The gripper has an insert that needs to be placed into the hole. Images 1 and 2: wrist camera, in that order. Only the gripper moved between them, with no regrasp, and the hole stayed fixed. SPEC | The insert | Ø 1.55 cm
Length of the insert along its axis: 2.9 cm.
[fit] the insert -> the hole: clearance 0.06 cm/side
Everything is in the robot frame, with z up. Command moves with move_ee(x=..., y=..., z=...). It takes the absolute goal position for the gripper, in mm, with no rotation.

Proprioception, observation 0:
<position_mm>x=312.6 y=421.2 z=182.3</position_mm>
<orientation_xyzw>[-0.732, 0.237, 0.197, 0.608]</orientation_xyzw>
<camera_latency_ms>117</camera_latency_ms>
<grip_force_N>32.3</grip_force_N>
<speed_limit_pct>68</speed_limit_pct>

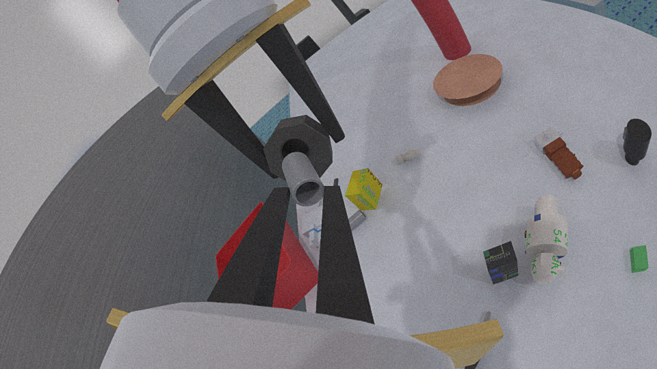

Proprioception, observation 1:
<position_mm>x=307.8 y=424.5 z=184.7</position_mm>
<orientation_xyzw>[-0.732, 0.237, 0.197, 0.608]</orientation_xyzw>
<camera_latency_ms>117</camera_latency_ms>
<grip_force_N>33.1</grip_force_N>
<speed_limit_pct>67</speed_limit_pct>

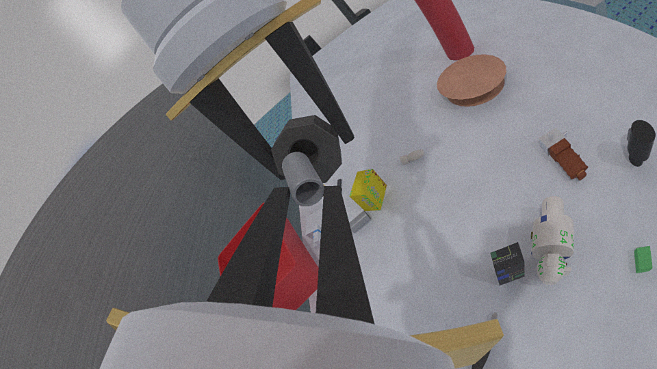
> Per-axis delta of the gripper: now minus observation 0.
x=-4.8 y=3.3 z=2.4
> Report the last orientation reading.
[-0.732, 0.237, 0.197, 0.608]
